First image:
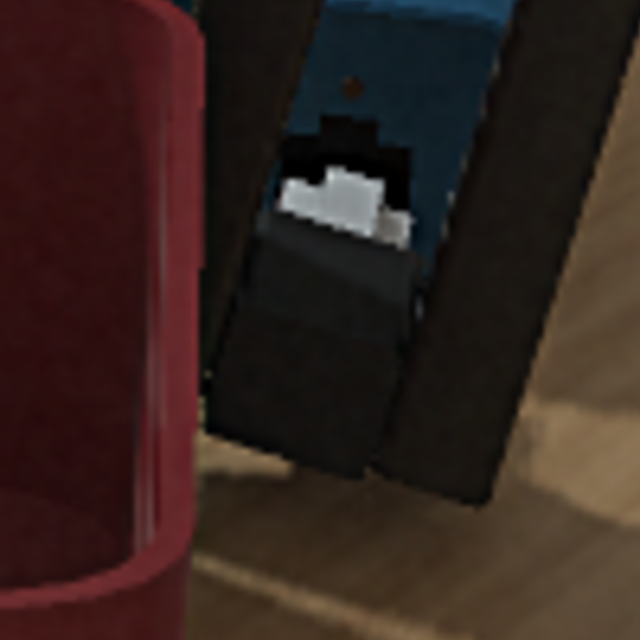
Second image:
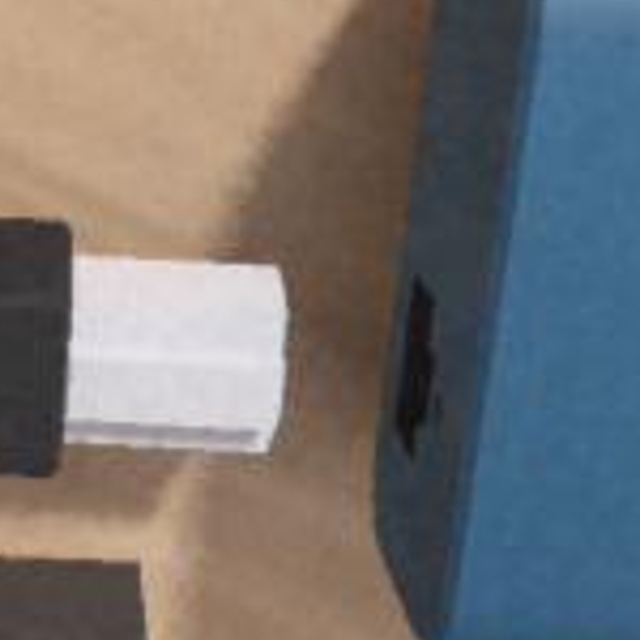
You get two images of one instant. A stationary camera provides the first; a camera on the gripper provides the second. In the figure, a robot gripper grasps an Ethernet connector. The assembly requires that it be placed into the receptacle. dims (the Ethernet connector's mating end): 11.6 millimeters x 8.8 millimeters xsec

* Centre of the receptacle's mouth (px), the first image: (344,176)
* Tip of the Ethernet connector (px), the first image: (339,229)
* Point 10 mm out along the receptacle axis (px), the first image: (334,215)
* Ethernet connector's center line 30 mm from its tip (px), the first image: (309,356)
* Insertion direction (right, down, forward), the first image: [0.12, -0.20, 0.97]
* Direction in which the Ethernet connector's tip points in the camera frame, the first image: [0.11, -0.21, 0.97]
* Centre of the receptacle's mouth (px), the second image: (413,366)
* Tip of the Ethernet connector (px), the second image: (273,359)
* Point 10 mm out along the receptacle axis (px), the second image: (273,358)
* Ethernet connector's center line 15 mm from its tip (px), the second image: (65,348)
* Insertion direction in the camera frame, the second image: [1.00, 0.06, 0.00]
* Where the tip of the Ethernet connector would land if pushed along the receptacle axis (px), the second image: (408,367)
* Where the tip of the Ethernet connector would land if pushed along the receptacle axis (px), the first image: (349,191)
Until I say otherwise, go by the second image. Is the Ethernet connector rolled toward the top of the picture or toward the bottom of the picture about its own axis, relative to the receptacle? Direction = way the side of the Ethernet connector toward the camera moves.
Down
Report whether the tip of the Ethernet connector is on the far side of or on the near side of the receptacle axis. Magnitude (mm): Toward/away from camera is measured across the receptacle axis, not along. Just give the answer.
Far side, 1.5 mm
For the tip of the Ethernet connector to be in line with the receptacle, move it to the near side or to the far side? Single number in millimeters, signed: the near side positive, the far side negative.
1.5
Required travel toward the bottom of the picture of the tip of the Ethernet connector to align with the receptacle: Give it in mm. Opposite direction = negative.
-0.1
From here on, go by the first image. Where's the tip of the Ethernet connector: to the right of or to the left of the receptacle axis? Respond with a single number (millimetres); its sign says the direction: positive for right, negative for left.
0.8
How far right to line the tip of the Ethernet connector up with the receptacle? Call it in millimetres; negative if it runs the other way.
-0.8
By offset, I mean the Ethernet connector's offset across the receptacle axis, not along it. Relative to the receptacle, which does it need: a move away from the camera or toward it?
toward
